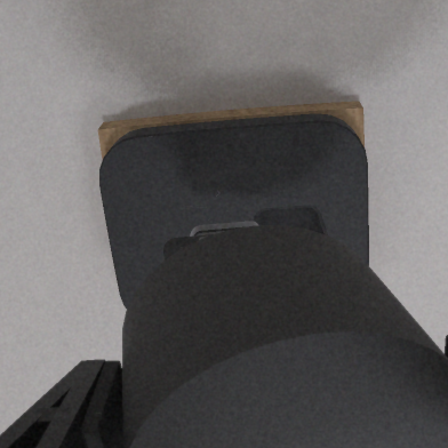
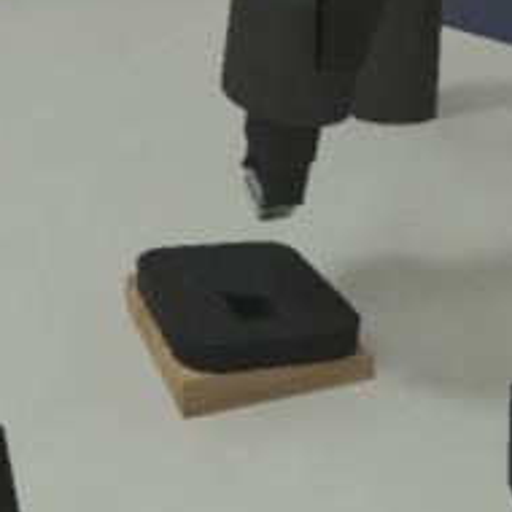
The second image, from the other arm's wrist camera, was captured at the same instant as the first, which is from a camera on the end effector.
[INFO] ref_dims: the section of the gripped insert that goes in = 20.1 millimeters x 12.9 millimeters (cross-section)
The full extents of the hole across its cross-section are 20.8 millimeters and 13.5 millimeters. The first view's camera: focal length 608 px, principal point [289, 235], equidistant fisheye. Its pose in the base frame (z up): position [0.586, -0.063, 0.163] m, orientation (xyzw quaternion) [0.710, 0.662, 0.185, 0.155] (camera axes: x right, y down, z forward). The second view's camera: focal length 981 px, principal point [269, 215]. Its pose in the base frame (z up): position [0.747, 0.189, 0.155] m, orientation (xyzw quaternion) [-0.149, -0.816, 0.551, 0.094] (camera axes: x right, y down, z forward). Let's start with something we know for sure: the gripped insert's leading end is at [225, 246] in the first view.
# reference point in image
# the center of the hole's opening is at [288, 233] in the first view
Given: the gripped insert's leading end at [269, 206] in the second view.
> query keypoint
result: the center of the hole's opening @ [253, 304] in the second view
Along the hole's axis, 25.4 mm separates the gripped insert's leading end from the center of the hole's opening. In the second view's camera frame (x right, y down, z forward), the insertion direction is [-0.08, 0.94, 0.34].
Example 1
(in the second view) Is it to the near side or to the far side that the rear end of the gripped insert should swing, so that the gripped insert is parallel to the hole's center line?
far side
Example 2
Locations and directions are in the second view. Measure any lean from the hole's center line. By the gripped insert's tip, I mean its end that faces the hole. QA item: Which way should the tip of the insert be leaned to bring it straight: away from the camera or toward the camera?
The tip should be leaned 10° toward the camera.
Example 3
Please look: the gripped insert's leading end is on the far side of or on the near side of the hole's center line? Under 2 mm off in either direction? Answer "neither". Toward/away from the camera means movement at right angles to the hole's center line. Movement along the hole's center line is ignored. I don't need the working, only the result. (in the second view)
far side
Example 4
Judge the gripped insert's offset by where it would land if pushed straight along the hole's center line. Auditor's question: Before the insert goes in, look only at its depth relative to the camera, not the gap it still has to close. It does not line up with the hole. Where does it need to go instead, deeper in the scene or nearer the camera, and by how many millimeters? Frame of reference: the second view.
Nearer the camera, 17.1 mm
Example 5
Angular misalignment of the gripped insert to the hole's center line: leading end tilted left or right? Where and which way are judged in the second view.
left
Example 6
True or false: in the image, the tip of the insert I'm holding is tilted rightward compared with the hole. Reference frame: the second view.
False
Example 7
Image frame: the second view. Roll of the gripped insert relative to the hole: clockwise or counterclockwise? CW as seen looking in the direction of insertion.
clockwise
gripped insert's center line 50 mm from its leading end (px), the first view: [273, 373]
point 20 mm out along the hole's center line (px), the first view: [293, 266]
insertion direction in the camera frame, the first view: [-0.05, -0.38, 0.92]
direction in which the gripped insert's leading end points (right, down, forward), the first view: [-0.24, -0.36, 0.90]
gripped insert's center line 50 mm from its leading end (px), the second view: [293, 53]
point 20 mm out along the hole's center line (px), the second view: [258, 242]
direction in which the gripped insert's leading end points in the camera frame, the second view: [-0.14, 0.85, 0.50]
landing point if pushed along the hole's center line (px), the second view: [263, 281]
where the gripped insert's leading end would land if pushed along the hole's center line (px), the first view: [229, 207]
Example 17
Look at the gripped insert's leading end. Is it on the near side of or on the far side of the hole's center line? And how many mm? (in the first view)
near side, 7.7 mm
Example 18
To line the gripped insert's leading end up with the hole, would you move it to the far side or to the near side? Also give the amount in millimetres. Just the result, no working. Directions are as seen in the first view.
far side, 7.7 mm
